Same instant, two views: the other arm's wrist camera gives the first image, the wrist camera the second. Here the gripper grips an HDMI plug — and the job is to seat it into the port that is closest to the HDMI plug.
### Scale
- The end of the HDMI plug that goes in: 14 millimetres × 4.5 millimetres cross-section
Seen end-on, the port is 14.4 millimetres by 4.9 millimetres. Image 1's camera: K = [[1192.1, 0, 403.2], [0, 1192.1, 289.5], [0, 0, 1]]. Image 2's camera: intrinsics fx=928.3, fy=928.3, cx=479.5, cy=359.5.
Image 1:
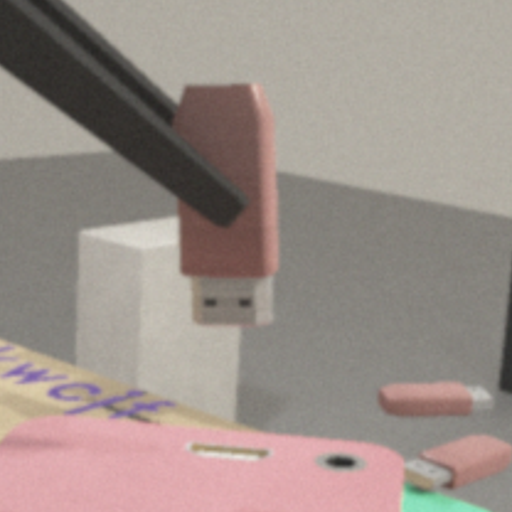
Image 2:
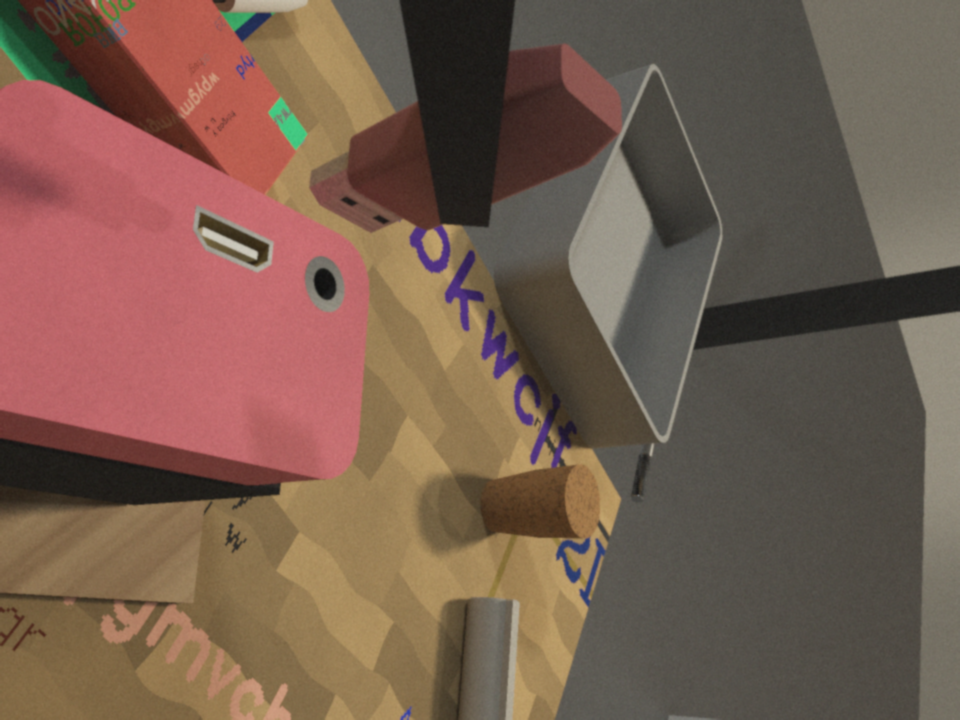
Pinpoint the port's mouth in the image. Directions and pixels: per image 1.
(228, 451)
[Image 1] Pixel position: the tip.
(231, 323)
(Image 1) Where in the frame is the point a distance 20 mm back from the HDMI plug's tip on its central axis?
(227, 212)
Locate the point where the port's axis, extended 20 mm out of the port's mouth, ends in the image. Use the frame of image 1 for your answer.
(234, 347)
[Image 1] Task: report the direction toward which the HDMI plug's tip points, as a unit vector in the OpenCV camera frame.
[0.01, 0.99, 0.17]
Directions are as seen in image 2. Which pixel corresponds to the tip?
(346, 206)
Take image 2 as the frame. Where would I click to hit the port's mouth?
(234, 242)
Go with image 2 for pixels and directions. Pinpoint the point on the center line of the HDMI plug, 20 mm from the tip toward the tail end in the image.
(450, 157)
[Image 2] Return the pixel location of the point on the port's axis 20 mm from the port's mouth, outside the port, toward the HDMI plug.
(326, 215)
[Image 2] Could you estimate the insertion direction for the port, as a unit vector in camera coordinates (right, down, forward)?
[-0.82, 0.13, 0.55]
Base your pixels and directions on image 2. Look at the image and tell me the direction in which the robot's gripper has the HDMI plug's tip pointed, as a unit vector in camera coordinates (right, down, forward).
[-0.76, 0.22, 0.61]
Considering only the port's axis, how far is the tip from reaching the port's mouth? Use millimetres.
24.4 mm
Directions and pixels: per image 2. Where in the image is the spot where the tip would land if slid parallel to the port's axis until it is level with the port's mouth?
(230, 240)
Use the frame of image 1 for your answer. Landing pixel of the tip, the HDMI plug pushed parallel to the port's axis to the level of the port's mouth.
(224, 451)
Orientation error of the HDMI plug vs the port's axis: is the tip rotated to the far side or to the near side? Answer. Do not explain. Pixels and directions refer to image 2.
Far side
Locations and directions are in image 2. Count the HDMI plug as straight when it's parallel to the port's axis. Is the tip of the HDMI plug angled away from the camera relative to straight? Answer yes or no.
yes
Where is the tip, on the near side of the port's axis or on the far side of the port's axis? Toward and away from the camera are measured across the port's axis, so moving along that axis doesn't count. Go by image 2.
Near side
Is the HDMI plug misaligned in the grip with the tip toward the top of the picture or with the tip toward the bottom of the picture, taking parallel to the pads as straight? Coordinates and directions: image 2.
Down
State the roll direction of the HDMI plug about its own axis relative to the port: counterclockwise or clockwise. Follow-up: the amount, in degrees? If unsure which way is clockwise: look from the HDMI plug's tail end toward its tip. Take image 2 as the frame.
Clockwise, 3.9 degrees
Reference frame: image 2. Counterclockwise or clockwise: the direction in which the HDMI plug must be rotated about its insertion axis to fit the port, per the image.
counterclockwise
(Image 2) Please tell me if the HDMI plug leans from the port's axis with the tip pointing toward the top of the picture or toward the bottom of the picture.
Down
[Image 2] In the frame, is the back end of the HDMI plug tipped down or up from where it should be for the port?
up
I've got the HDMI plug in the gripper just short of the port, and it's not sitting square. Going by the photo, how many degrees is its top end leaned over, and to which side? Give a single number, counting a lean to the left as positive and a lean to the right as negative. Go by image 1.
5.1°
